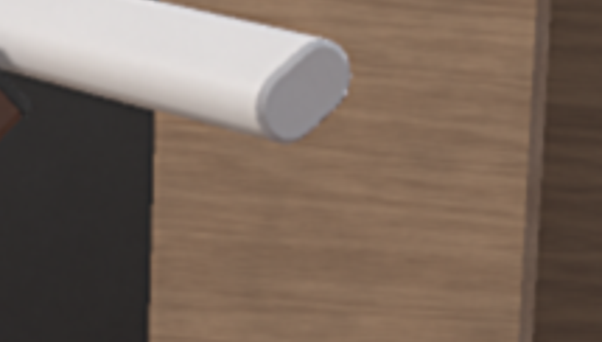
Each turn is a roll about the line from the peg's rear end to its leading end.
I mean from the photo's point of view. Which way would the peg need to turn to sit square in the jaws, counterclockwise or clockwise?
counterclockwise
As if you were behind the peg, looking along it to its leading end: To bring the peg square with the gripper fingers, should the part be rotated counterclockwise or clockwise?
clockwise
